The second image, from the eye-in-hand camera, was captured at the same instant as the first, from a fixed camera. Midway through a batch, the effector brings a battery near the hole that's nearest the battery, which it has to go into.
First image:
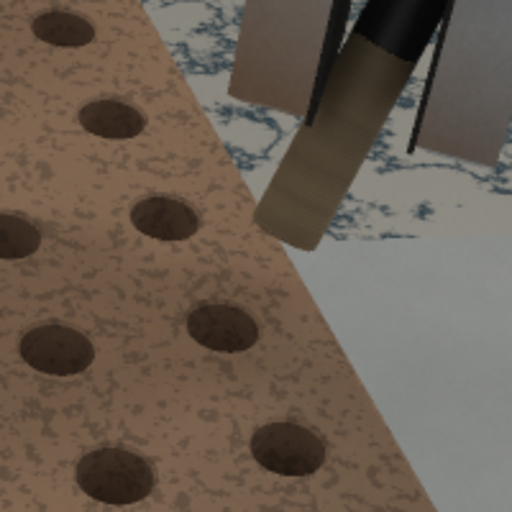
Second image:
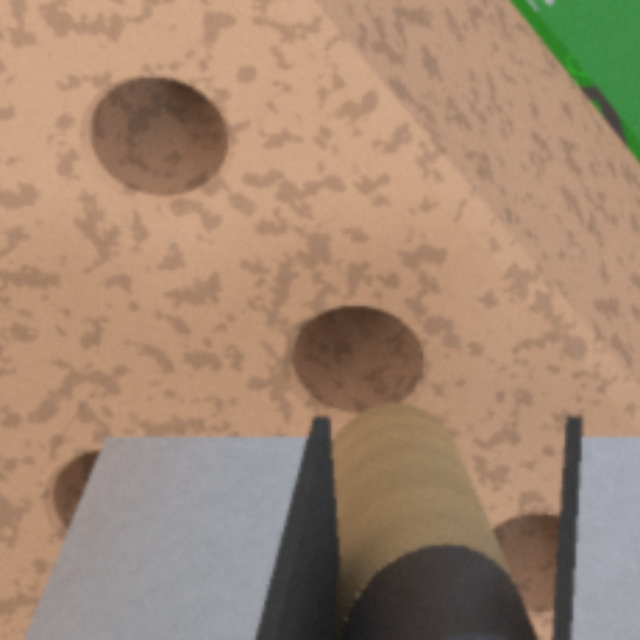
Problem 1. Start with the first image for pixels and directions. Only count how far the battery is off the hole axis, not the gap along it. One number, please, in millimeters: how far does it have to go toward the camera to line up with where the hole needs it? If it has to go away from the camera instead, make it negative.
+4 mm
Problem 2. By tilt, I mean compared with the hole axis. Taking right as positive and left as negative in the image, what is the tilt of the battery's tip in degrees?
-15.6°
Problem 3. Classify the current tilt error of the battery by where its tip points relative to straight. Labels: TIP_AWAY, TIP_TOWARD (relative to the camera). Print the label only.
TIP_TOWARD
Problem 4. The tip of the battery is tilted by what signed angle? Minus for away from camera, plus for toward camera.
+26.9°
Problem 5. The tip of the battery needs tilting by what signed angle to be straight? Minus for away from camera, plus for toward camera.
-26.9°
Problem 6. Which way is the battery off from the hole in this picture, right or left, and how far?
Right, 6 mm
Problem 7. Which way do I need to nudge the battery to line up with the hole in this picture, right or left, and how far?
Left, 6 mm
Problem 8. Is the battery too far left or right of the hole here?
right
